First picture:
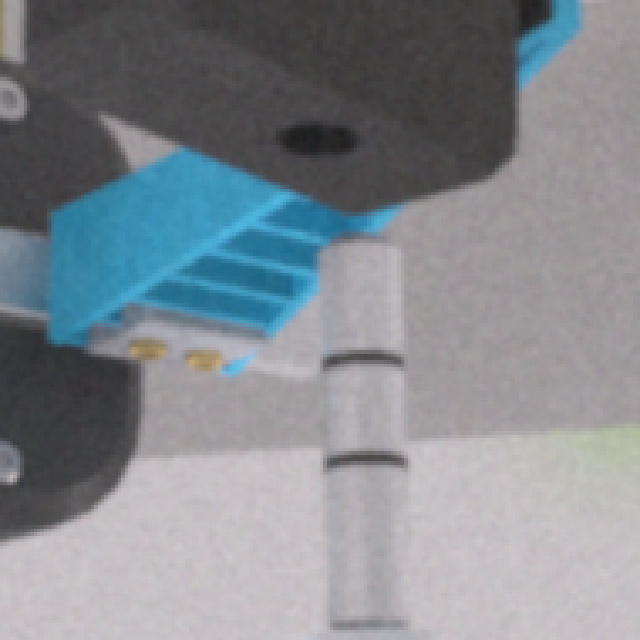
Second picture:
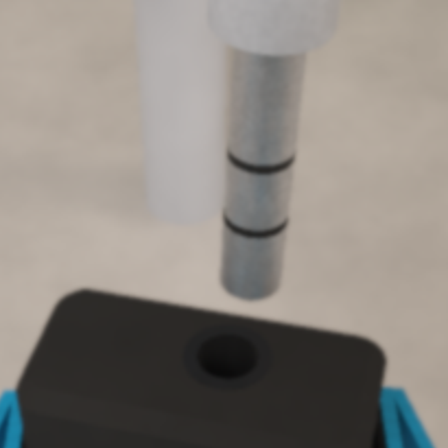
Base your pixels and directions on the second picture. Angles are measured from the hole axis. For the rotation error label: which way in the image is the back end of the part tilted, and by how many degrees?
Right, 2°
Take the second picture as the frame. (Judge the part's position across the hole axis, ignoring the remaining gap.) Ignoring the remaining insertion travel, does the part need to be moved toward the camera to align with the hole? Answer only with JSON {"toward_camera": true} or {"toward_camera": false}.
{"toward_camera": true}
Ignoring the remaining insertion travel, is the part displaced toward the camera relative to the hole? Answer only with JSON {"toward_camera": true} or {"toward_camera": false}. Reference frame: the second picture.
{"toward_camera": false}
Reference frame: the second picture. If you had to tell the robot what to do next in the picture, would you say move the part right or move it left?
I'd say move it left.
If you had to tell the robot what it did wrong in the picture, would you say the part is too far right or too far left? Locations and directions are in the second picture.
I'd say it's too far right.
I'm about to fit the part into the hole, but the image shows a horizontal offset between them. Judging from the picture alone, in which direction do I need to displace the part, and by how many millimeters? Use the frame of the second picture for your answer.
Left, 2.1 mm.
